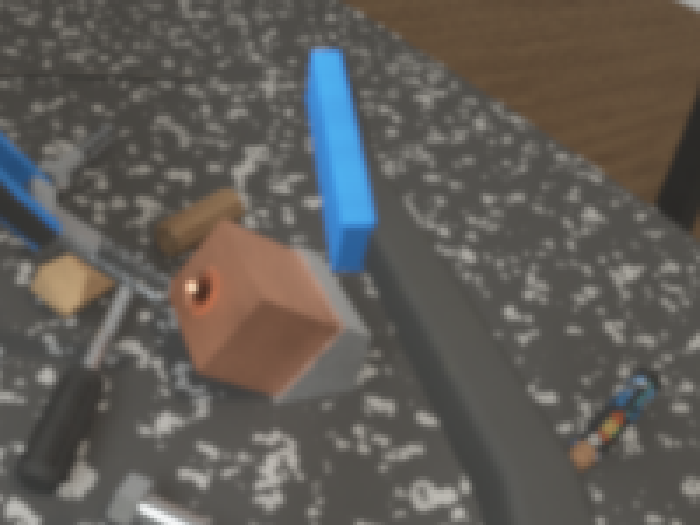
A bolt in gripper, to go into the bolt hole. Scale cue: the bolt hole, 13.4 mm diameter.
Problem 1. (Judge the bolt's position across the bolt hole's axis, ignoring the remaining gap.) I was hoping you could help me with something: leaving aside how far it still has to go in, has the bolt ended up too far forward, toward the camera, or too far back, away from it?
forward
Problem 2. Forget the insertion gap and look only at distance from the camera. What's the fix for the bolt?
Move it away from the camera.
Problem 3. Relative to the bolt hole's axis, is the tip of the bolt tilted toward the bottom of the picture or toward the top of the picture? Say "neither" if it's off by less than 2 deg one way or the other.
Down
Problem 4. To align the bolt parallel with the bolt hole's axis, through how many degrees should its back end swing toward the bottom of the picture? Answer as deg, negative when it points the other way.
10
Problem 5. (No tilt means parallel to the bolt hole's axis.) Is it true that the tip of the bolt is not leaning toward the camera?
No
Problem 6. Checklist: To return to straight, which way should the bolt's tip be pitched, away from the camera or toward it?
The tip should be pitched 5° away from the camera.
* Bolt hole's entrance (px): x=198, y=289
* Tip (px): x=162, y=291
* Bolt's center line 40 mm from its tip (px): x=79, y=238
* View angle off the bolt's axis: 64 deg
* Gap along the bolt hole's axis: 21.1 mm
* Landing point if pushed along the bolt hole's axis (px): x=205, y=306
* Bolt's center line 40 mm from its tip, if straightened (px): x=74, y=256
